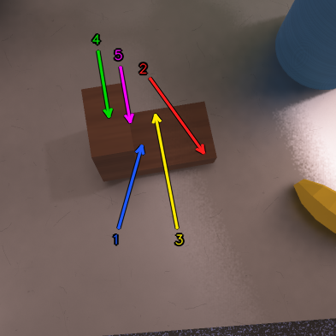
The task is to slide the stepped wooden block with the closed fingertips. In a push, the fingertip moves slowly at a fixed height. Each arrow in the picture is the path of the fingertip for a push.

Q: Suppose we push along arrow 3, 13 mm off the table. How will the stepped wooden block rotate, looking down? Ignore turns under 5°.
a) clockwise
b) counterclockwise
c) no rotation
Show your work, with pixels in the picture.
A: The push goes from (177, 228) to (155, 114).
In the picture, it goes mostly up.
The center of mass is at (133, 137). Projected to the push's height, it's at (134, 142).
The push's line passes right of the center of mass.
Pushing up, right of the center of mass, turns it counterclockwise.
Answer: b
